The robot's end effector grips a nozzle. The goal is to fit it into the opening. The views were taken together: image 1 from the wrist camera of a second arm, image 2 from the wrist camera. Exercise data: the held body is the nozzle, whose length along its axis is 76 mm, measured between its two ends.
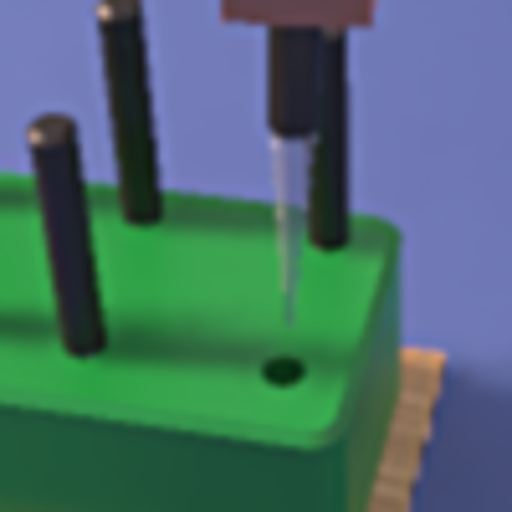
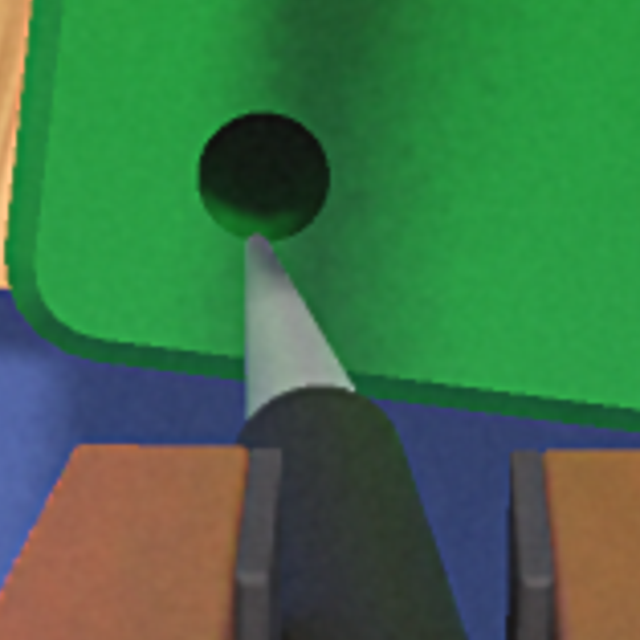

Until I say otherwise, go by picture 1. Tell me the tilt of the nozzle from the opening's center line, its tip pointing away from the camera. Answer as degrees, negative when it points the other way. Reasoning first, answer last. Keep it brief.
If it were straight, the nozzle would be seen about 47° from end-on
It's seen about 53° from end-on
Its tail end leans 53 - 47 = 6° further from the camera, so its tip points nearer to the camera
=> -6
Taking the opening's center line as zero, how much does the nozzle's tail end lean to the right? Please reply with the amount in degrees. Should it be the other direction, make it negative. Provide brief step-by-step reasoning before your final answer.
Tip at (289, 323)
30 mm back along its center line: (292, 151)
If it were straight, that would be at (281, 164)
The difference has a component of 11.6 px to the right
At about 7.3 px/mm, that's 11.6 / 7.3 = 1.6 mm
Its tail end leans asin(1.6 / 30) = 3° that way, so its tip points to the left
=> 3
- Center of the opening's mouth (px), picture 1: (283, 371)
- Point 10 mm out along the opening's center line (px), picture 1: (281, 323)
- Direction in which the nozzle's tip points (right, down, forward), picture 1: [-0.01, 0.69, 0.72]
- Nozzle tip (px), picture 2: (256, 245)
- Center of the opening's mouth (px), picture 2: (263, 177)
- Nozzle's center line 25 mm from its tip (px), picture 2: (299, 400)
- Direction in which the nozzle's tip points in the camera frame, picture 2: [-0.08, -0.33, 0.94]
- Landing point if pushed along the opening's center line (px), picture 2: (263, 200)
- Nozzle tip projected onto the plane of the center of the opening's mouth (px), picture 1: (291, 372)
